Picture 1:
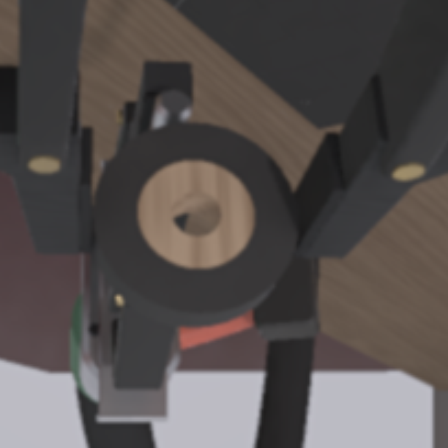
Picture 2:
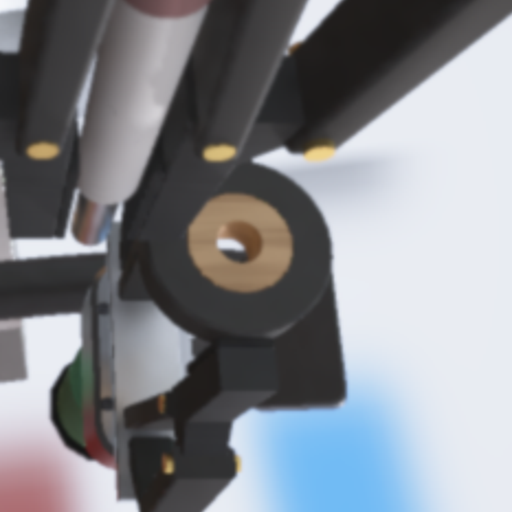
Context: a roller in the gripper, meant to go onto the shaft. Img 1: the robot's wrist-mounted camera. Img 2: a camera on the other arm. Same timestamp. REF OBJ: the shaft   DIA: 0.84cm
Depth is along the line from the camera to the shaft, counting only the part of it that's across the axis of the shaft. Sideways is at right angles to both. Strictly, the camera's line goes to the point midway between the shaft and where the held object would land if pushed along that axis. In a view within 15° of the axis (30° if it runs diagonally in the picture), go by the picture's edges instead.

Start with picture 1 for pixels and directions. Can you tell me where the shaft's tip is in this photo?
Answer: (174, 102)

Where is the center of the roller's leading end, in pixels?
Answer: (188, 234)

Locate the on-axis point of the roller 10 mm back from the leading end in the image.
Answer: (195, 215)

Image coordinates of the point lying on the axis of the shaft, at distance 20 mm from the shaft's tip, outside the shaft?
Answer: (187, 48)

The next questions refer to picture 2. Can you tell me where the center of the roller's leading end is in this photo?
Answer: (239, 241)

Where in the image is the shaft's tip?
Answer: (89, 230)

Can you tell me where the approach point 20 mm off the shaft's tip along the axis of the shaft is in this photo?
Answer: (79, 262)

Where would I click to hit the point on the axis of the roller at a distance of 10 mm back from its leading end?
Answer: (228, 257)

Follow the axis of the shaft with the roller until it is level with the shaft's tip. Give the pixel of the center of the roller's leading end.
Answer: (240, 240)

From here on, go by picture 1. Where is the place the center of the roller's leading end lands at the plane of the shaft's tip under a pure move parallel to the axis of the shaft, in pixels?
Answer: (188, 236)

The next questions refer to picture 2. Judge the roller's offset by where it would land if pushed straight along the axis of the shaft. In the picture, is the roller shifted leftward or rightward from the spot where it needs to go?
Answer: It's shifted rightward.

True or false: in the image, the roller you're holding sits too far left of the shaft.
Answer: False

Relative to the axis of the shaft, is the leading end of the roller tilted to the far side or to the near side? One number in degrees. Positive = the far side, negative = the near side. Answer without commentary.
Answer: -2

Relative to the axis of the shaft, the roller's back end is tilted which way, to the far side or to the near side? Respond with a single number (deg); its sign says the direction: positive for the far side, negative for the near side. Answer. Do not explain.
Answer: +2
